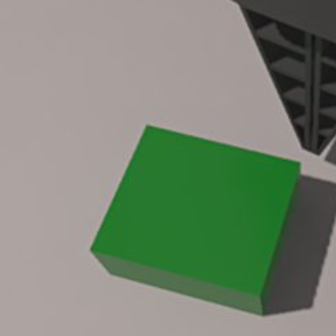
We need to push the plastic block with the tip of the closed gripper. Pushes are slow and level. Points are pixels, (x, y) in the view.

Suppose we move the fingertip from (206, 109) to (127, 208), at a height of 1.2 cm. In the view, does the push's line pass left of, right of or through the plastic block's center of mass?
Left of it

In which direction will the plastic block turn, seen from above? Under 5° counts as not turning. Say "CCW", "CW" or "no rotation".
CCW
